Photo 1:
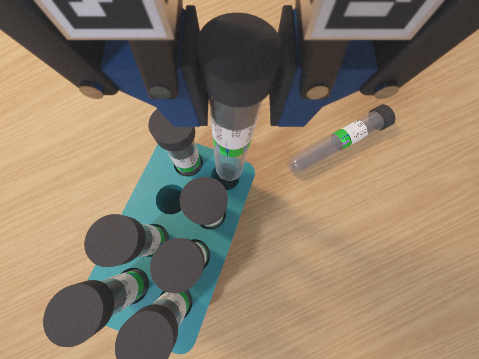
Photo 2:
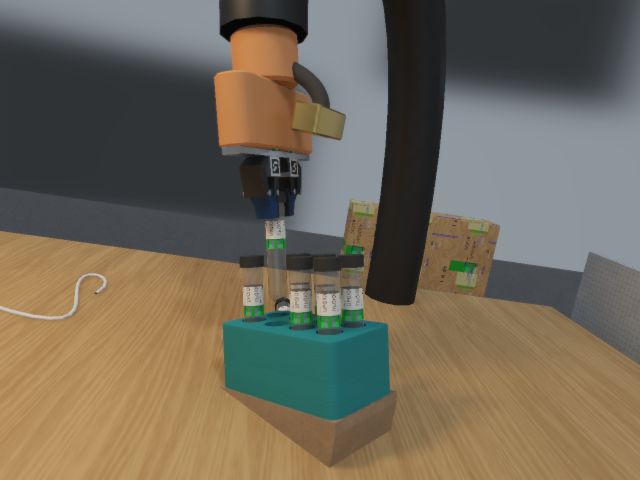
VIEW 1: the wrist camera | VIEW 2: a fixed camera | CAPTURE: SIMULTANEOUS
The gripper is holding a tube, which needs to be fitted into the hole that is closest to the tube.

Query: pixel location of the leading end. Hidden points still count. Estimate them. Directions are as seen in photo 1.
(229, 171)
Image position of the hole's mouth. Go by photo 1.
(225, 176)
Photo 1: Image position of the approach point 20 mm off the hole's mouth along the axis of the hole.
(225, 167)
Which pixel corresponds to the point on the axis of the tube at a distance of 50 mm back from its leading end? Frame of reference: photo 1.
(232, 137)
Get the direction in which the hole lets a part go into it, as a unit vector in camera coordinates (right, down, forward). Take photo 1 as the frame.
[-0.07, 0.27, 0.96]
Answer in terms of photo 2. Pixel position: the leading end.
(278, 302)
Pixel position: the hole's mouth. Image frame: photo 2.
(278, 314)
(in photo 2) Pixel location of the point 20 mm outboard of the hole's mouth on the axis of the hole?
(277, 292)
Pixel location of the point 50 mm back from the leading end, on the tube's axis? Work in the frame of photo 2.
(276, 246)
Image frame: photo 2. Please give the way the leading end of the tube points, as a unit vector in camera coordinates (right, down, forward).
[0.04, 1.00, 0.03]
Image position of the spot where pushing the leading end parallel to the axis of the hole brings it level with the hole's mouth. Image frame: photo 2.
(278, 314)
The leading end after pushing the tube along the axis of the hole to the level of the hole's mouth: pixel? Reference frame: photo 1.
(228, 175)
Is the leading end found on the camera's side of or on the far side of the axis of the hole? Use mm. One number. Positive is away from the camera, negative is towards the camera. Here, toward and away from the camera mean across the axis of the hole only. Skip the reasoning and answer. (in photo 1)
0.5
